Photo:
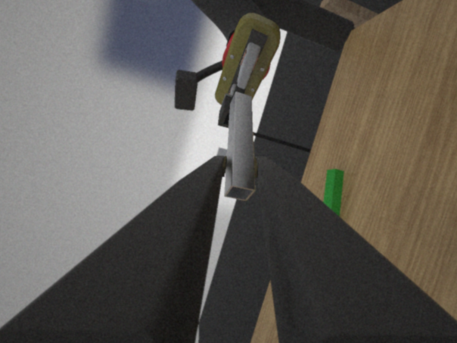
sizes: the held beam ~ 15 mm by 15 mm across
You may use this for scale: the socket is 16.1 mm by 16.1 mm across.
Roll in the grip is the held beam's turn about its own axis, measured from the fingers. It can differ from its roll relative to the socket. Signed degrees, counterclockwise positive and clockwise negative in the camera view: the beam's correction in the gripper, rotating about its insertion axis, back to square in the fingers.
20°
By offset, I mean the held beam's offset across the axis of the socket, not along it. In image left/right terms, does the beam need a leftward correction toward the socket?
Yes
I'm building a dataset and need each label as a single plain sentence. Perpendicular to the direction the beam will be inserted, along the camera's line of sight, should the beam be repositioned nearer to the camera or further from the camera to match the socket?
It should be repositioned further from the camera.
